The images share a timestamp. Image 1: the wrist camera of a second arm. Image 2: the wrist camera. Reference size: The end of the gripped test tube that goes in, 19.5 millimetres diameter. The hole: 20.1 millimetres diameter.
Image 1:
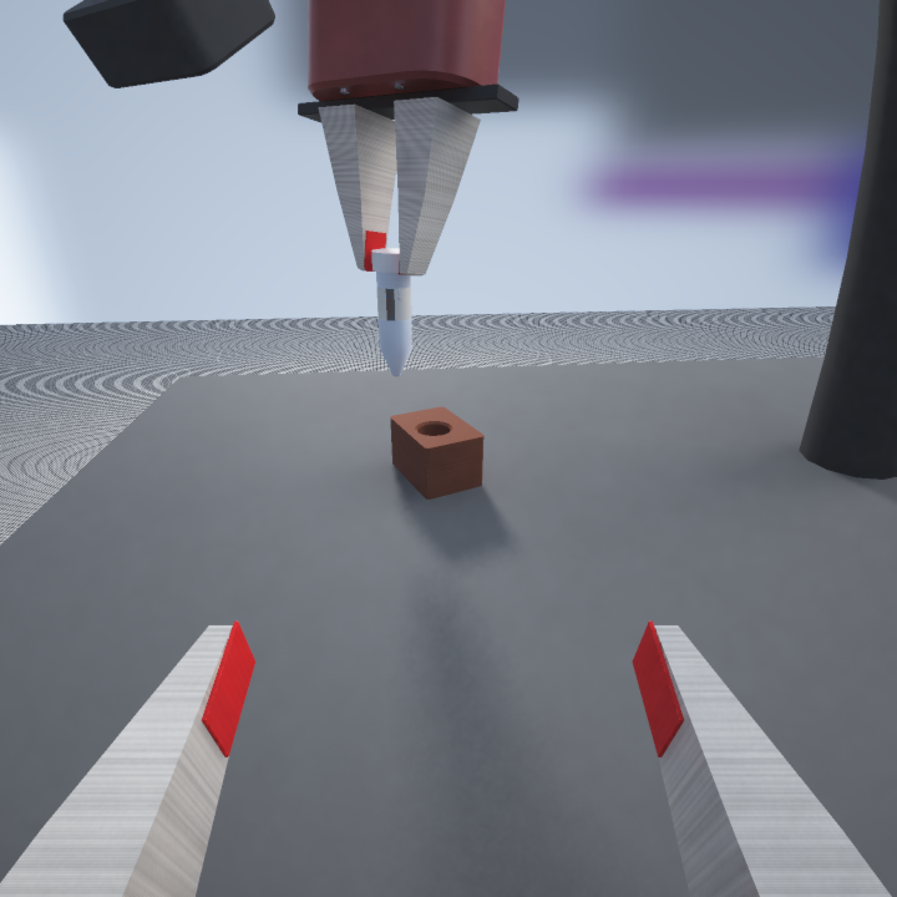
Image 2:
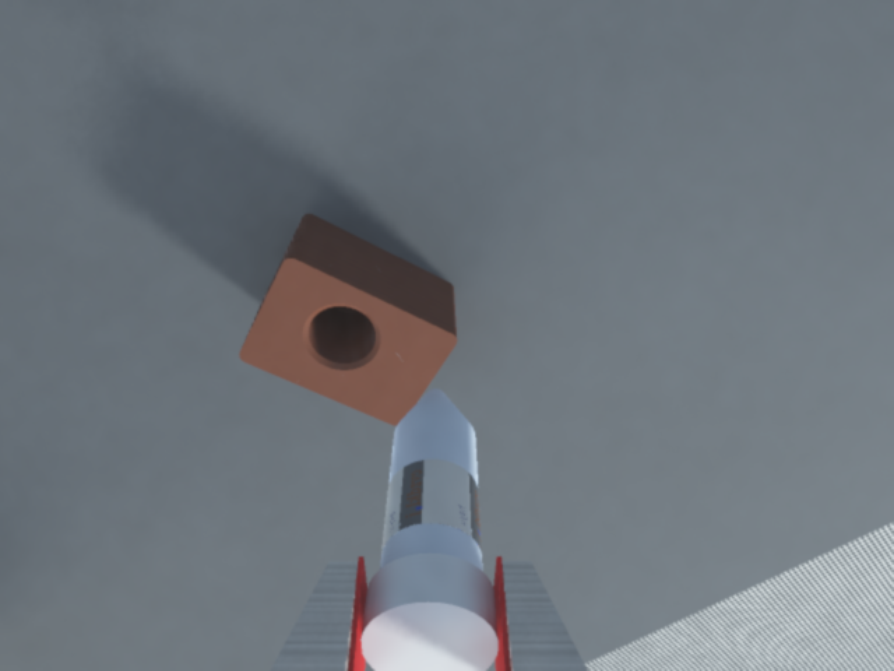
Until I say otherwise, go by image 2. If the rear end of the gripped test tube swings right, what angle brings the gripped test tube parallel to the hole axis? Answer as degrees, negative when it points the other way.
1
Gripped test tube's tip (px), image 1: (396, 375)
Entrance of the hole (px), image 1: (433, 428)
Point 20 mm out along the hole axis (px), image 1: (433, 397)
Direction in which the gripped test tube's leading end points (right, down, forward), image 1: [-0.01, 0.90, 0.44]
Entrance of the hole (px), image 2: (341, 338)
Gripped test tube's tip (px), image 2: (435, 396)
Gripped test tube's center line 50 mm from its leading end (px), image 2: (432, 545)
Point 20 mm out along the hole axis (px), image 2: (333, 376)
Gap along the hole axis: 29 mm
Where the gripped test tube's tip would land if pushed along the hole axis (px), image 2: (435, 338)
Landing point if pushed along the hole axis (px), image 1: (398, 418)
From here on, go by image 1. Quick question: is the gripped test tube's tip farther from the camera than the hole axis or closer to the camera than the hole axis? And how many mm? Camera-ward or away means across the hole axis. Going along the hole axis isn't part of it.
Farther, 17 mm
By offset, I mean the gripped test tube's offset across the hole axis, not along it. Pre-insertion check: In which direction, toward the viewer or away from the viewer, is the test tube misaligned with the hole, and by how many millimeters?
Away from the viewer, 17 mm
